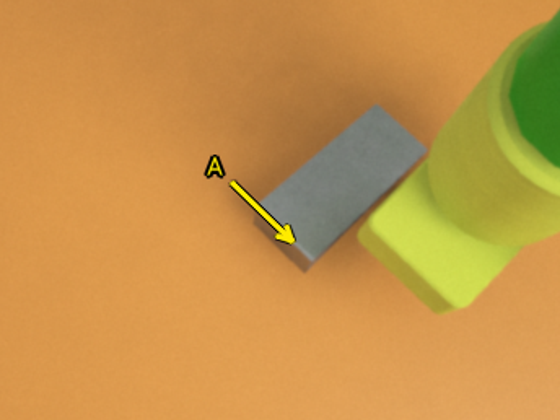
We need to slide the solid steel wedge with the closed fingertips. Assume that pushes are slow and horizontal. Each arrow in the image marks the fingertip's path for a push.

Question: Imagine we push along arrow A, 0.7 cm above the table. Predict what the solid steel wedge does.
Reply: It slides, and turns counterclockwise by about 25° (seen from above).
